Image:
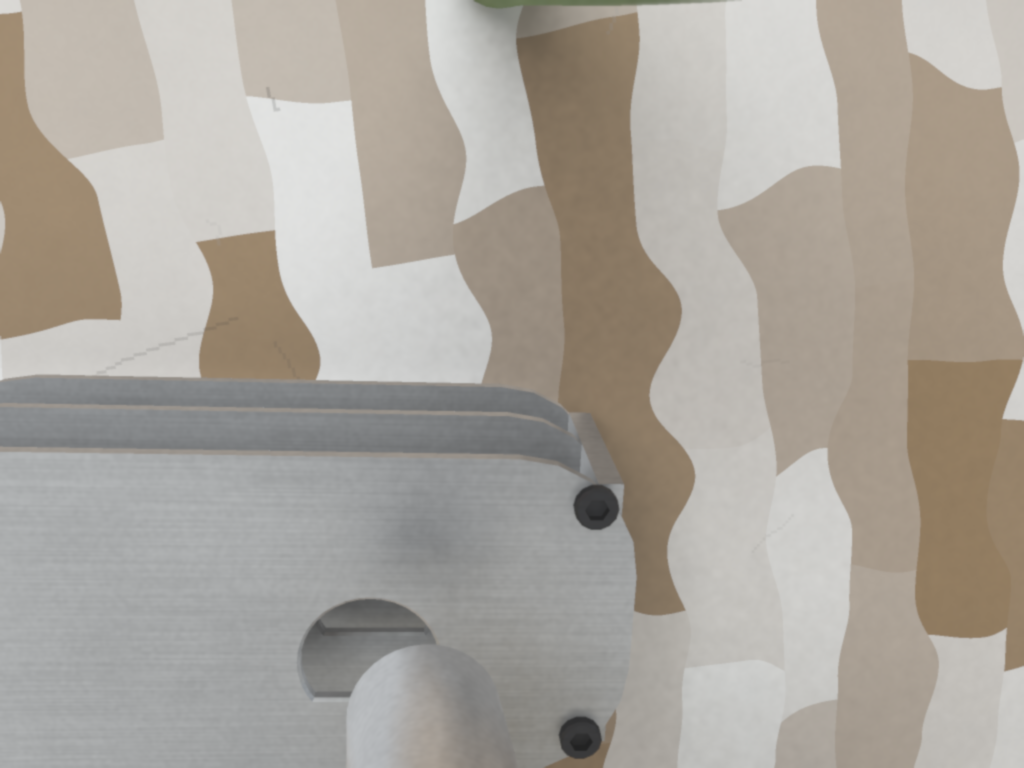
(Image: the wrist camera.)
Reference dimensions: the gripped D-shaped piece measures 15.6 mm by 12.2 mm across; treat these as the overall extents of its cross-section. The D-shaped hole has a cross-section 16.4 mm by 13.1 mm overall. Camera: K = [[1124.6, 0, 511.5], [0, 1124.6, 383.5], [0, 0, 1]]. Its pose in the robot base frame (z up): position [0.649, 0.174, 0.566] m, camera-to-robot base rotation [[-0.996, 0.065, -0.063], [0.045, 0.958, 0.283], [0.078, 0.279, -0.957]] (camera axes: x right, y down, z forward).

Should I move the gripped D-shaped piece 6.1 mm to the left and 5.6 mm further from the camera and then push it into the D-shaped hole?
No. Tilt the gripped D-shaped piece's back end 3° to the left and 5° further from the camera, pivoting on its tip. Then make that move, and guide it straight in.
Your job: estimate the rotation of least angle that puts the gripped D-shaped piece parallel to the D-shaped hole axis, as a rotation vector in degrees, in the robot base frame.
[-4, 4, 0]
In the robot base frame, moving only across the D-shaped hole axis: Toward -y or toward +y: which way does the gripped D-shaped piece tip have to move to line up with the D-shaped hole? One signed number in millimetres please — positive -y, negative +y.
-4.9
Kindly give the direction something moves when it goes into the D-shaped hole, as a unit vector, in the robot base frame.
[0.00, 0.00, -1.00]
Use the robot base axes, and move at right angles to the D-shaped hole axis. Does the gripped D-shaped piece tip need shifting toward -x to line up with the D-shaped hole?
No
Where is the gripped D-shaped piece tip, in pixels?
(424, 716)
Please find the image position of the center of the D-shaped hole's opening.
(369, 662)
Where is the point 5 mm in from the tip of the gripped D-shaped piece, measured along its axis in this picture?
(427, 741)
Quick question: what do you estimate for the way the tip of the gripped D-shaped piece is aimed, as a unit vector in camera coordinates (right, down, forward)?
[-0.14, -0.20, 0.97]
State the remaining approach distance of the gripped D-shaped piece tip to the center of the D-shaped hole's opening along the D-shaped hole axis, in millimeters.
19.9 mm
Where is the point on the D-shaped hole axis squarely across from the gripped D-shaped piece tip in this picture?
(361, 763)
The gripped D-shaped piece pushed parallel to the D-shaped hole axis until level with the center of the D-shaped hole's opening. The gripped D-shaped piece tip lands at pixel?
(423, 621)
